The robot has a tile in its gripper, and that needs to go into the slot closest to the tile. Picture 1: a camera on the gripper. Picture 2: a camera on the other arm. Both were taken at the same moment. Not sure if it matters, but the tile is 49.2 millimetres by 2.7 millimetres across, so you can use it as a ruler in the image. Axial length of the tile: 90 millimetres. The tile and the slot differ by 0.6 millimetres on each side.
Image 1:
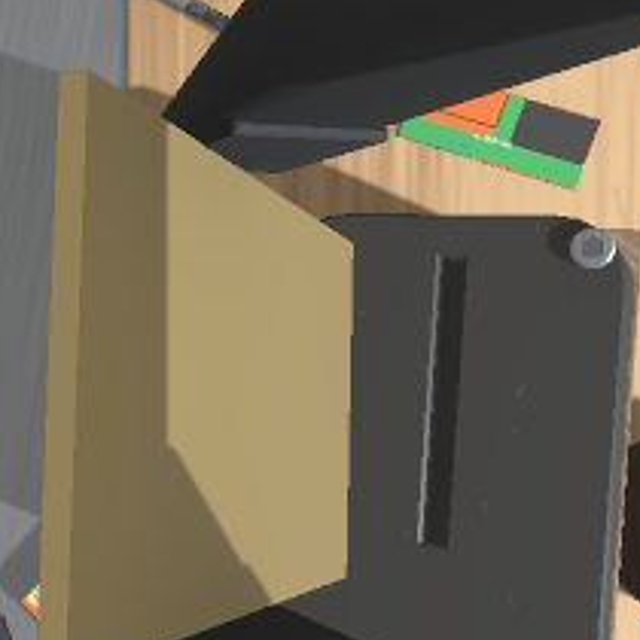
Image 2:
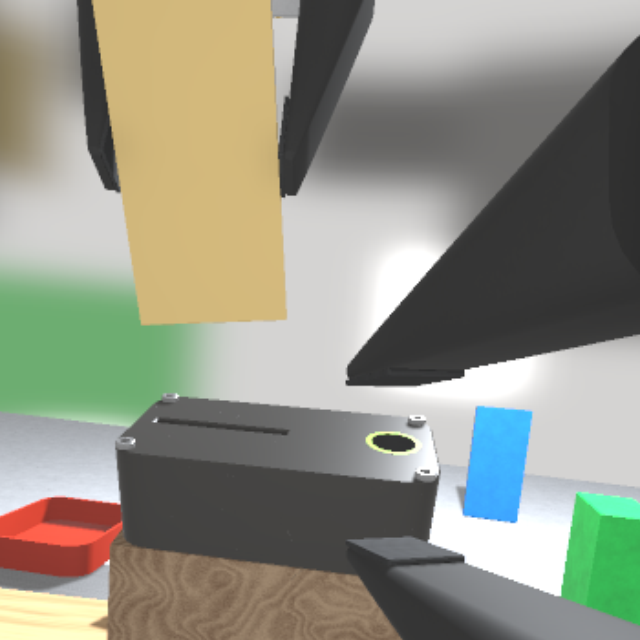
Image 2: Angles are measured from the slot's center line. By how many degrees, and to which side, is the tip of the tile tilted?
5° to the right
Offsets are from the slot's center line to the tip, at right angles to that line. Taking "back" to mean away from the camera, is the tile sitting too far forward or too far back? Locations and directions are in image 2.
too far forward
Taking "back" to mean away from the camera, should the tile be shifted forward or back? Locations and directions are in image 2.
back
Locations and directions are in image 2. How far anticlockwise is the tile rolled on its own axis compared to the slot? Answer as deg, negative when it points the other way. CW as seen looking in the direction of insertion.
+4
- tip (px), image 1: (340, 408)
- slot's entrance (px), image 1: (442, 401)
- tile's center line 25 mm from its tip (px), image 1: (292, 401)
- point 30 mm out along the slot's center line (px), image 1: (407, 411)
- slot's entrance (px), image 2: (220, 425)
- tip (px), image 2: (213, 321)
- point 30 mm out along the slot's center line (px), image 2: (220, 347)
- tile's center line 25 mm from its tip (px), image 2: (205, 243)
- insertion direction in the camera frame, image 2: [-0.03, 0.91, 0.41]
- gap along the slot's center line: 41 mm
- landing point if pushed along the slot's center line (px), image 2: (214, 433)
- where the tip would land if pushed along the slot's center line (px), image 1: (398, 395)
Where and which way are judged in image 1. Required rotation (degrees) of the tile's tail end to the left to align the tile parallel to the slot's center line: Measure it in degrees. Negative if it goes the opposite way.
0
